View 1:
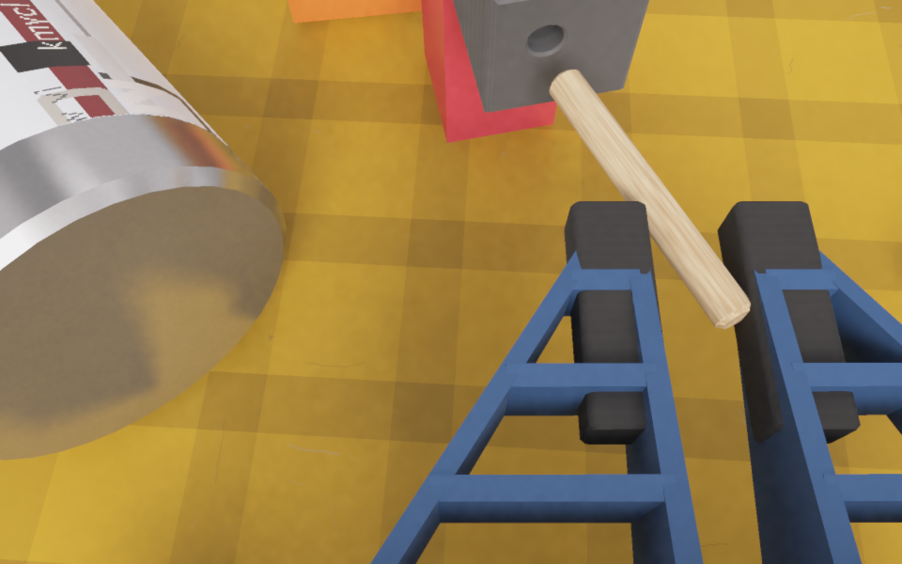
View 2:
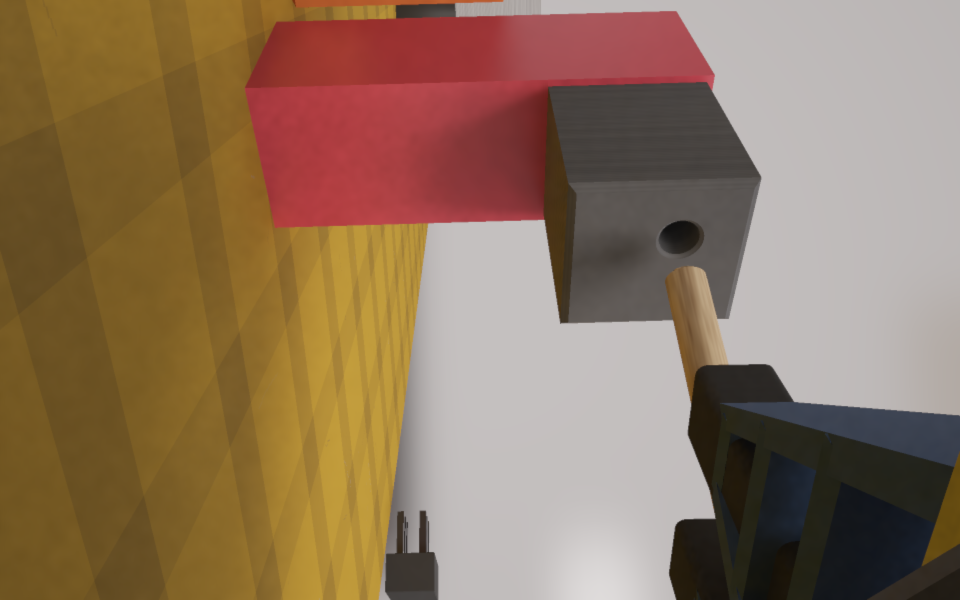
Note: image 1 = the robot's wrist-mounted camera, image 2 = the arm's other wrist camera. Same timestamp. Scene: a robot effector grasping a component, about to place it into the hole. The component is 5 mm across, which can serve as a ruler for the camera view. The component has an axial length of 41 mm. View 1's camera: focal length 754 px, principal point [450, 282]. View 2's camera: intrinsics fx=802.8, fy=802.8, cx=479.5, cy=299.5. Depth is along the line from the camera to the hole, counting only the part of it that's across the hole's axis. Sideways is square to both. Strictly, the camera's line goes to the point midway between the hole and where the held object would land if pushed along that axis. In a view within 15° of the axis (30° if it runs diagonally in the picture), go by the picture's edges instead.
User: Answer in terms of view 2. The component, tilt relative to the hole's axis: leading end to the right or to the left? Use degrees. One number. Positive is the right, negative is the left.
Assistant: +5

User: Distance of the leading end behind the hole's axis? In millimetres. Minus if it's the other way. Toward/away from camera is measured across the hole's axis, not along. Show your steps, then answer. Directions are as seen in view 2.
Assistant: View 2: leading end at [684, 275], hole at [679, 239]
View 1: leading end at [562, 80], hole at [546, 41]
Let g be the gap along the axis, d the offset away from view 2's camera, and s the offset to the right in view 2
s ≈ -1.0 mm
In view 2 it looks 4.3 mm out along the axis: 0.61 g + 0.79 d + 0.01 s = 4.3
In view 1 it looks 5.8 mm out along the axis: 0.76 g - 0.05 d - 0.64 s = 5.8
Solving: g = 6.8 mm, d = 0.2 mm
Final answer: +0.2

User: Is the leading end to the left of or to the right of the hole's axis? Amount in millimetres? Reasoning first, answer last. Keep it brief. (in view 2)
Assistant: Leading end at [684, 275], hole at [679, 239]
Gap along the axis ≈ 6.7 mm
Pushed straight in, it lands at [673, 243]
Its miss has a component of 7.8 px to the left
Scale that way ≈ 7.87 px/mm
Offset = 7.8 / 7.87 = 1.0 mm
Final answer: Left, 1.0 mm

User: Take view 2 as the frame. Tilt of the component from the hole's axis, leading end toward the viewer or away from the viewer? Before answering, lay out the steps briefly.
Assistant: If it were straight, the component would be seen about 40° from end-on
It's seen about 54° from end-on
Its back end leans 54 - 40 = 14° away from the viewer, so its leading end points toward the viewer
Final answer: Toward

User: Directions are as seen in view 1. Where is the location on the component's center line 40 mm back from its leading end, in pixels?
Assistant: [732, 313]

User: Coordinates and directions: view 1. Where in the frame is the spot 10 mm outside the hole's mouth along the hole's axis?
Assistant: [565, 95]

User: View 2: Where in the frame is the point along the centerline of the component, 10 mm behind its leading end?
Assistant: [700, 342]

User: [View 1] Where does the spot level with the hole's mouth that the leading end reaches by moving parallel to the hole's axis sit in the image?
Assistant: [550, 44]

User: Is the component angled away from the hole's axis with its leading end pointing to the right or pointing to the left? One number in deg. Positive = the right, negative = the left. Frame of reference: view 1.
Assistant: -14

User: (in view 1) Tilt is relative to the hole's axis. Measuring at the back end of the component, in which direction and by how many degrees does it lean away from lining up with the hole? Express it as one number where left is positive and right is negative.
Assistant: -14°
